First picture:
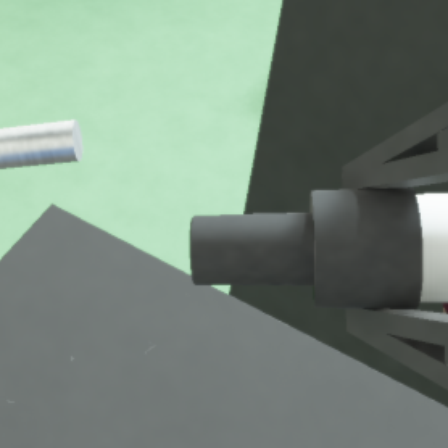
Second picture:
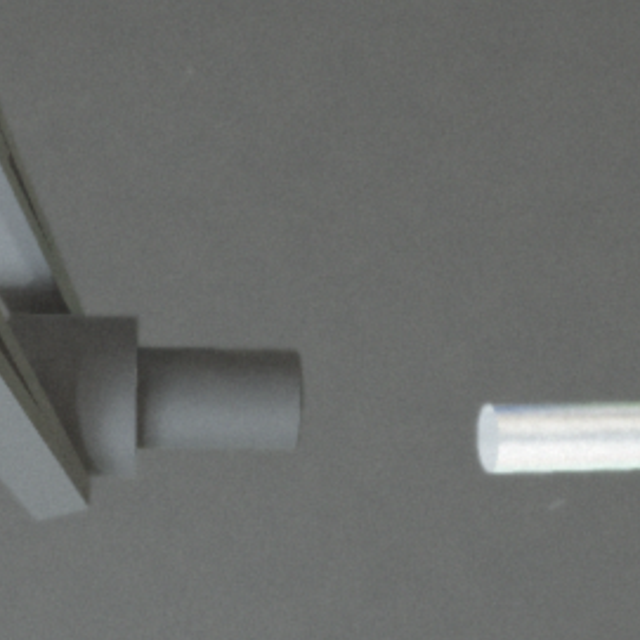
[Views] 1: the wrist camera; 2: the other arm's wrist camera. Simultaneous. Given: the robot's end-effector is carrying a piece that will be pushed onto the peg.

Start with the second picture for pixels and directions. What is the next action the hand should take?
Tilt the piece's back end 2° down in the image, pivoting on its leading end. Shift the piece 4.1 mm down in the image and 18.8 mm toward the camera. Then push it straight on.
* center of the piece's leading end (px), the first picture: (192, 250)
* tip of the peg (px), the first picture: (77, 140)
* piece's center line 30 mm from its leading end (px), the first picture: (425, 248)
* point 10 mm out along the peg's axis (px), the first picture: (148, 133)
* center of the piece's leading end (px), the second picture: (296, 399)
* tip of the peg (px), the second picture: (488, 438)
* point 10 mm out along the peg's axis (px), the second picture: (376, 441)
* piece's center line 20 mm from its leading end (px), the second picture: (97, 396)
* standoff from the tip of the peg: 13.8 mm
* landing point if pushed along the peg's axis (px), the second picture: (428, 396)
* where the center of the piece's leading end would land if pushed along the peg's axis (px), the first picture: (99, 255)
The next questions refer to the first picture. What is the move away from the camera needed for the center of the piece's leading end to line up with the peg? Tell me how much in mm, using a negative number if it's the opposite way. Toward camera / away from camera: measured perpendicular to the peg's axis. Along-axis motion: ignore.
-8.8
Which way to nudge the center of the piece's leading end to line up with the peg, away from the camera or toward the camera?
toward
